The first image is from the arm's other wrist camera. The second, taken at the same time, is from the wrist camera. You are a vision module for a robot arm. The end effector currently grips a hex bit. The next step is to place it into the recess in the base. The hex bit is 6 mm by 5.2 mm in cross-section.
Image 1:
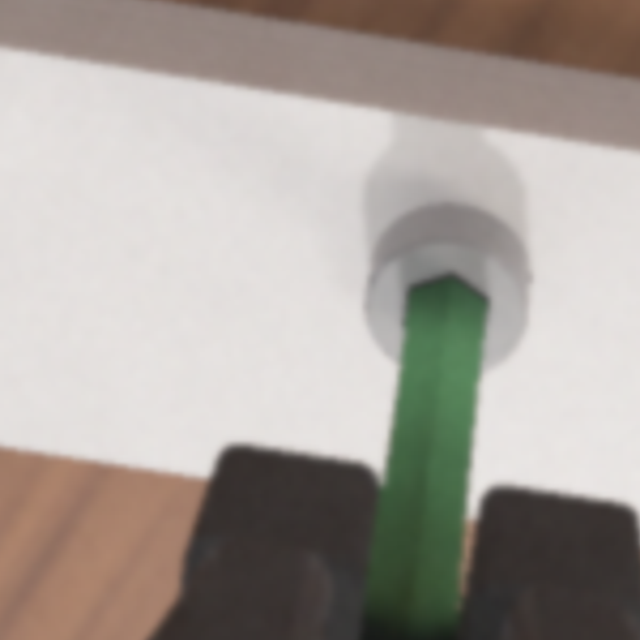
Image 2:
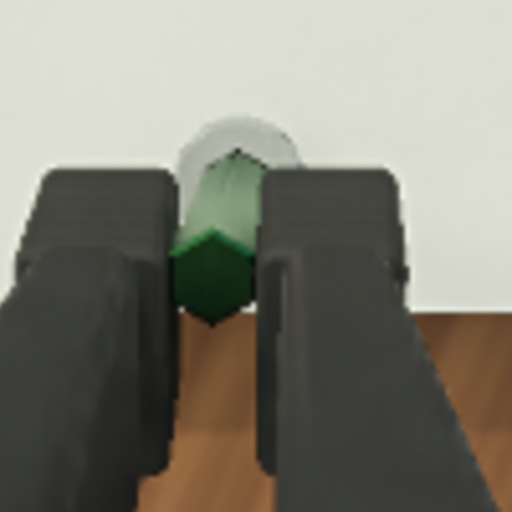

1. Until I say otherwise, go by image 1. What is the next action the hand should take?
It's lined up and straight, so push it straight in.
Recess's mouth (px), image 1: [446, 313]
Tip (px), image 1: [446, 314]
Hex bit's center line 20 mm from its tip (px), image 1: [424, 489]
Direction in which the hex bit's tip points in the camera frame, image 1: [0.04, -0.58, 0.82]
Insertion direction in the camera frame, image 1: [0.04, -0.58, 0.82]
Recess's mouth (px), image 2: [237, 188]
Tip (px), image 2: [237, 188]
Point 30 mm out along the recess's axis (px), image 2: [222, 240]
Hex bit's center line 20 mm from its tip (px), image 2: [228, 221]
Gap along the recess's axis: 0.2 mm
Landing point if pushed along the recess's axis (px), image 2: [237, 188]
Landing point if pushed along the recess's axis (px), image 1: [446, 313]
